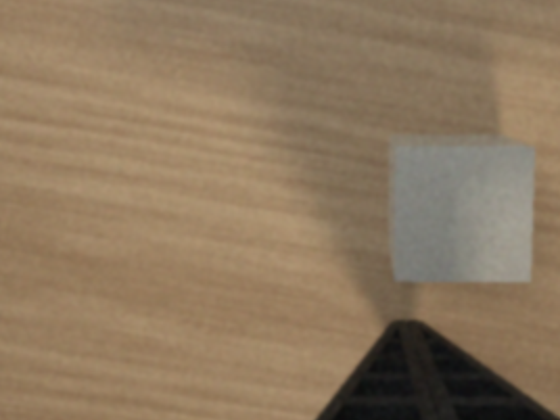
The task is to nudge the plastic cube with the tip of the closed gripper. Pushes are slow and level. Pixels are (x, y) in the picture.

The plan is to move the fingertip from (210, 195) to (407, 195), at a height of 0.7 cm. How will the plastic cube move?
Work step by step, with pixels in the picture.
In the picture, it goes mostly right.
The center of mass is at (453, 201). Projected to the push's height, it's at (449, 196).
The push's line passes through the center of mass.
Pushing right, through the center of mass, slides it with almost no turn.
Answer: It slides along with almost no turn.
